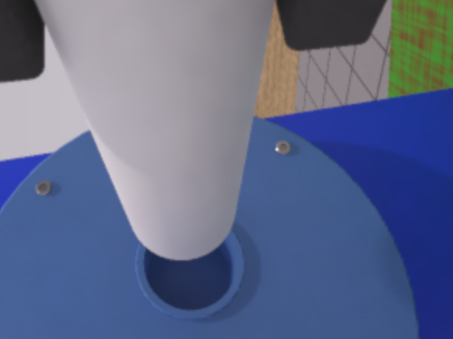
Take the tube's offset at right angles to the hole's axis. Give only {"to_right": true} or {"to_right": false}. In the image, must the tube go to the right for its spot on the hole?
{"to_right": true}

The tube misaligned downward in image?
No

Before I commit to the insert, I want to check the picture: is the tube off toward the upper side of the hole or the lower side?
It's off toward the upper side in the picture.

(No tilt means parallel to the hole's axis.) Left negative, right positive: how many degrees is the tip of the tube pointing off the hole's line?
2°

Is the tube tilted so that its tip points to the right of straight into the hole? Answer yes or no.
yes
